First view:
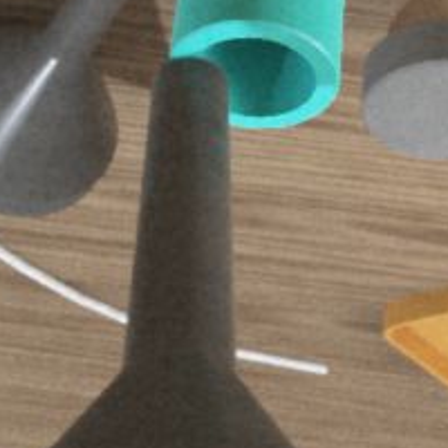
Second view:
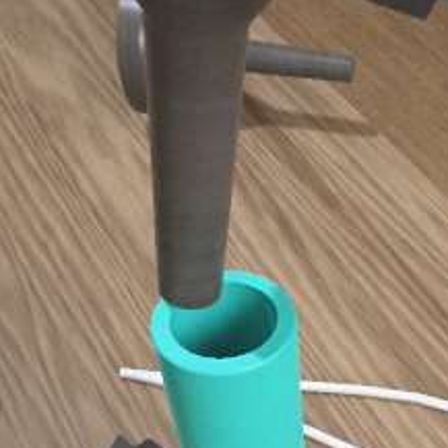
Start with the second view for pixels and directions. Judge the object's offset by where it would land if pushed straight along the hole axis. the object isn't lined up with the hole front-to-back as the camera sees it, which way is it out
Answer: back, away from the camera
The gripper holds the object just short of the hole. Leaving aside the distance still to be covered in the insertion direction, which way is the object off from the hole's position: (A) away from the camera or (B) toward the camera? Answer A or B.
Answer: A
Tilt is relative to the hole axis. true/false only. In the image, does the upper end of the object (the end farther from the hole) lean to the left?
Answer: false
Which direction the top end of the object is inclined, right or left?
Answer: It is inclined to the right.
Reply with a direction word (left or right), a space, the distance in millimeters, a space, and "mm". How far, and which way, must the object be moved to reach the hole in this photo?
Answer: right 5 mm
